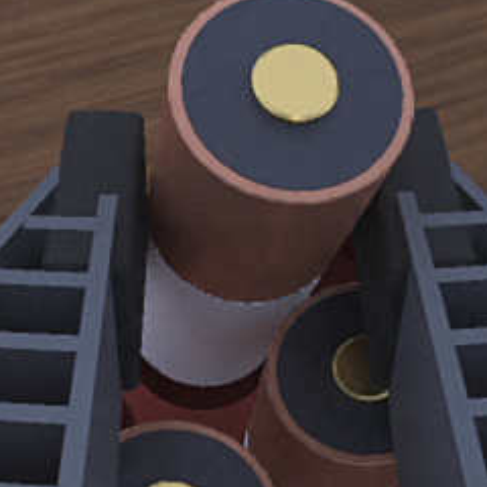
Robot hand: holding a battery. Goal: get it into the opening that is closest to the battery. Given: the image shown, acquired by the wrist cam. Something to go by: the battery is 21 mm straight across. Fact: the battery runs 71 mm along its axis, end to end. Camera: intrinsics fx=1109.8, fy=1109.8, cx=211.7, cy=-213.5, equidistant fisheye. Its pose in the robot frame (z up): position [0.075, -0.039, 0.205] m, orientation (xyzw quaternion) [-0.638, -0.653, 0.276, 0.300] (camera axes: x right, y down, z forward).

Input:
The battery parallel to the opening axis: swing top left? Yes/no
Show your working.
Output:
Tip at x=203, y=314
50 mm back along its center line: x=258, y=178
If it were straight, that would be at x=220, y=140
The difference has a component of 41.2 px right
At about 10.06 px/mm, that's 41.2 / 10.06 = 4.1 mm
Its top leans asin(4.1 / 50) = 5° that way, so its tip points left
Final answer: Yes
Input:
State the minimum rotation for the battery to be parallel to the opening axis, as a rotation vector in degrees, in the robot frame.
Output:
[4, -5, 0]
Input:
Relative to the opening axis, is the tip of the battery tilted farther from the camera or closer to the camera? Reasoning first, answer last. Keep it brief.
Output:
If it were straight, the battery would be seen about 21° from end-on
It's seen about 17° from end-on
Its top leans 21 - 17 = 4° closer to the camera, so its tip points farther from the camera
Final answer: Farther
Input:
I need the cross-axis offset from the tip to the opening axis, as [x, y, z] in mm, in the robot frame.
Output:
[0.0, 0.0, 0.0]
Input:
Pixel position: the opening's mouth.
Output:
x=201, y=341
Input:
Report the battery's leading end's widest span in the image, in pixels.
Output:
152 px
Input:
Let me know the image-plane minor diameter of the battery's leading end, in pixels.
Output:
140 px
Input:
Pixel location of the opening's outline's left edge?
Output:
x=127, y=333
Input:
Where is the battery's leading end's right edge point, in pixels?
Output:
x=279, y=322
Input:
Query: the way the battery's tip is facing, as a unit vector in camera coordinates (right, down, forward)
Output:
[-0.11, 0.68, 0.73]
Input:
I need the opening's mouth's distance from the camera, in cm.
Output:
16.9 cm
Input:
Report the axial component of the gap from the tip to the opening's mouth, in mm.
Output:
11.4 mm
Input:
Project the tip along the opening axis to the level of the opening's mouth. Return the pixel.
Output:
x=201, y=341
